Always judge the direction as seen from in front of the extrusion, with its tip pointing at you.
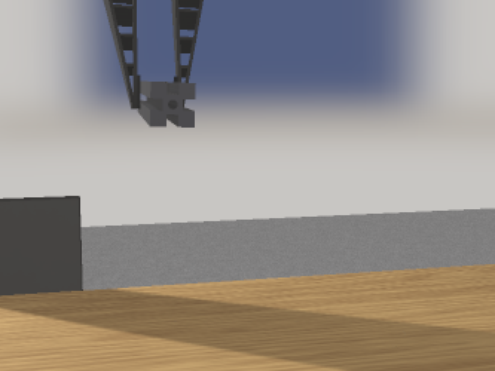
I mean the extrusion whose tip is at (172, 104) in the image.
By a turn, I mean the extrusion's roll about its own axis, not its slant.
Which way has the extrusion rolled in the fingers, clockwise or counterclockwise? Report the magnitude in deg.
0°
